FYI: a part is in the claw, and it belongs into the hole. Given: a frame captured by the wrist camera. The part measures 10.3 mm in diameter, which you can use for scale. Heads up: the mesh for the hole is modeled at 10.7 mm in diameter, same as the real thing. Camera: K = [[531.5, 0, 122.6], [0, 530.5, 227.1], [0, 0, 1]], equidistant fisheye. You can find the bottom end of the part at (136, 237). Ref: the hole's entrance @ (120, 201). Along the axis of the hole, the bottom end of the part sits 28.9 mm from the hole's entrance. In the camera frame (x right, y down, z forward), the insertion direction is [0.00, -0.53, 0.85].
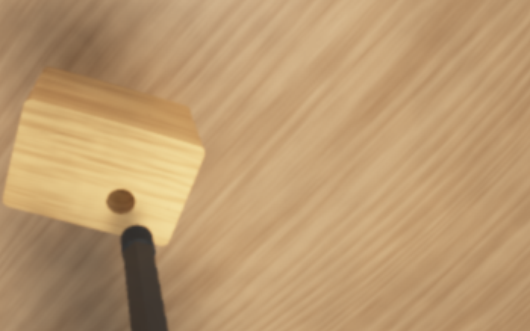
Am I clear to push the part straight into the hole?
No. Tilt the part's rear end 3° to the left, pivoting on its leading end. Move the part 5 mm to the left and 3 mm further from the camera. Then guide it straight in.
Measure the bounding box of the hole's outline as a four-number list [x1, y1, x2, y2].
[106, 188, 135, 214]
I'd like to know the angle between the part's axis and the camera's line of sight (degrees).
33
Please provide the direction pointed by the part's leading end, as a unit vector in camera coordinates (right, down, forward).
[-0.06, -0.52, 0.85]
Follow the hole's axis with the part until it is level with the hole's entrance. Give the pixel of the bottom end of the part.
(134, 193)
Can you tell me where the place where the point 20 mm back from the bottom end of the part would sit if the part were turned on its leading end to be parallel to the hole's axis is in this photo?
(137, 275)
